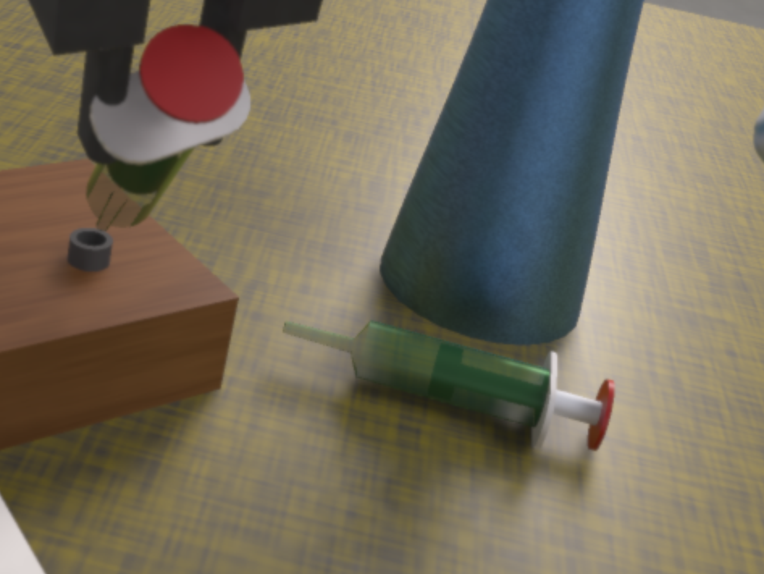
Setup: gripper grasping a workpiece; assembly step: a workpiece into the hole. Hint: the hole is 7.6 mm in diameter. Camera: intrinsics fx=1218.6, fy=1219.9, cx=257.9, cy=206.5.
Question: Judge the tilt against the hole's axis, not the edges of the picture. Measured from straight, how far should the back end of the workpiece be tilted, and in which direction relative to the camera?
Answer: 41°, away from the camera
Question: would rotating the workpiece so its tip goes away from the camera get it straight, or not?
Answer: no
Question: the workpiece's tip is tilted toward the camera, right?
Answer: no
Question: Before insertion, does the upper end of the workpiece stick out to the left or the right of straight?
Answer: right
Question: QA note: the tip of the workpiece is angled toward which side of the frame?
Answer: Left
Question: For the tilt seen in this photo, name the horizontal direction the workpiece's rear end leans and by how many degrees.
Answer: Right, 8°
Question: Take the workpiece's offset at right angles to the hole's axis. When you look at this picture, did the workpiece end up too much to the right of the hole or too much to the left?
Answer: right
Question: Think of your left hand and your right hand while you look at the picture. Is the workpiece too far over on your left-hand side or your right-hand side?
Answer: It's too far over on the right-hand side.
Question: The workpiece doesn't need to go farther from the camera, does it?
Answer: Yes, it does.
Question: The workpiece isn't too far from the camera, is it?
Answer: No, it isn't.
